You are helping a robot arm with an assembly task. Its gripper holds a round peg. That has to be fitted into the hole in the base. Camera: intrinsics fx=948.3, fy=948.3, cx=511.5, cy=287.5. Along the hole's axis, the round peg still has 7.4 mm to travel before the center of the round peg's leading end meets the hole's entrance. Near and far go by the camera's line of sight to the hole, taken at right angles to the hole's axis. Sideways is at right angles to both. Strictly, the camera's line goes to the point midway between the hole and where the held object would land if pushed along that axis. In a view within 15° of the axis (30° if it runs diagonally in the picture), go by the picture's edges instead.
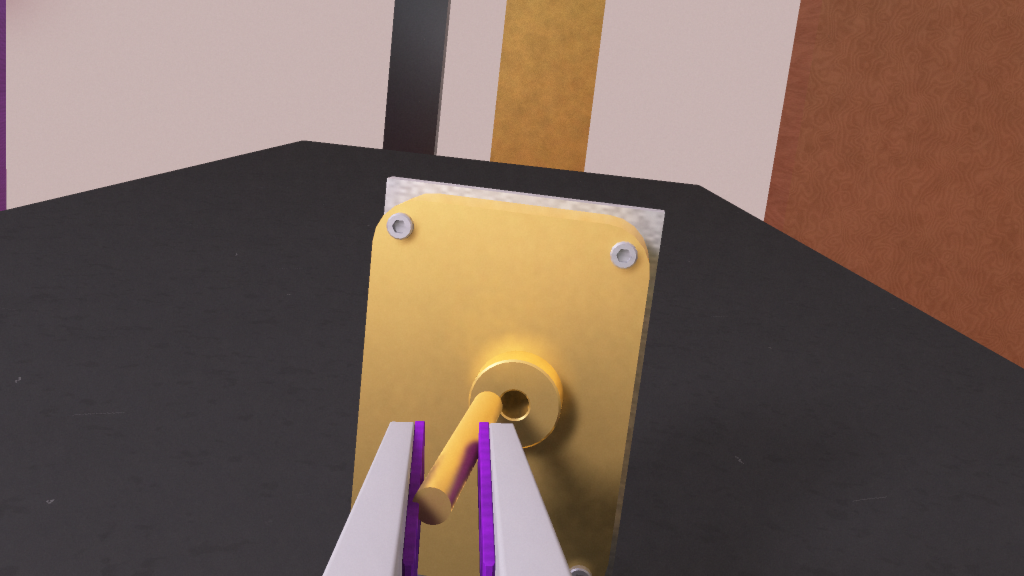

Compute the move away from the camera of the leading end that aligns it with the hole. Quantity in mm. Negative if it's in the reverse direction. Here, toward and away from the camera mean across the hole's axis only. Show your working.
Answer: Leading end at [487, 405], hole at [514, 405]
Gap along the axis ≈ 7.4 mm
Pushed straight in, it lands at [493, 393]
Its miss has a component of 2.2 px towards the camera
Scale that way ≈ 4.86 px/mm
Offset = 2.2 / 4.86 = 0.5 mm
Final answer: 0.5
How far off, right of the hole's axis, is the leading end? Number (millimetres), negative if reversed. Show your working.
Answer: Leading end at [487, 405], hole at [514, 405]
Gap along the axis ≈ 7.4 mm
Pushed straight in, it lands at [493, 393]
Its miss has a component of 23.5 px left
Scale that way ≈ 5.13 px/mm
Offset = 23.5 / 5.13 = 4.6 mm
Final answer: -4.6
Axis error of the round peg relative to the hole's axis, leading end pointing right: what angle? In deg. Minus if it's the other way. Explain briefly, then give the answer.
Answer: Leading end at [487, 405]
30 mm back along its center line: [456, 462]
If it were straight, that would be at [459, 465]
The difference has a component of 4.4 px left
At about 6.38 px/mm, that's 4.4 / 6.38 = 0.7 mm
Its back end leans asin(0.7 / 30) = 1° that way, so its leading end points right
Final answer: 1
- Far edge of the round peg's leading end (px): [482, 418]
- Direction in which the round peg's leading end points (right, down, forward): [0.14, -0.17, 0.97]
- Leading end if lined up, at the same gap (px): [509, 417]
